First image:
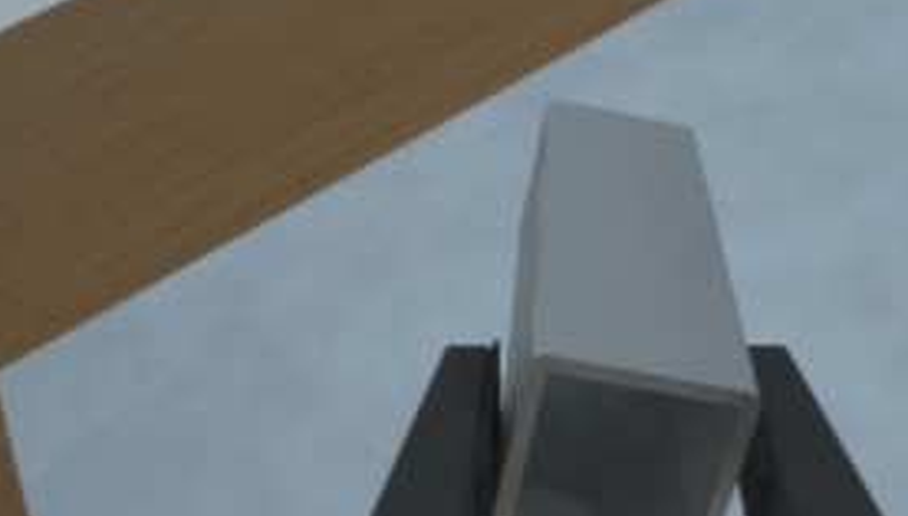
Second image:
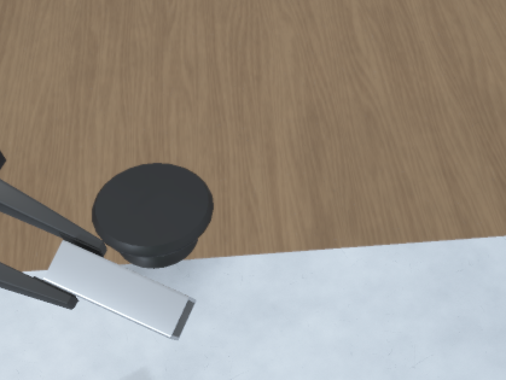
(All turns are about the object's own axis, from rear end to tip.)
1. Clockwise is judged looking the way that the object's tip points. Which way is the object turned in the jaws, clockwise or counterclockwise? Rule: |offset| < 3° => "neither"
clockwise

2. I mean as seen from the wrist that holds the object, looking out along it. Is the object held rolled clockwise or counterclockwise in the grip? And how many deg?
12° clockwise

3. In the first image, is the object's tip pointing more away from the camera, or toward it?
away
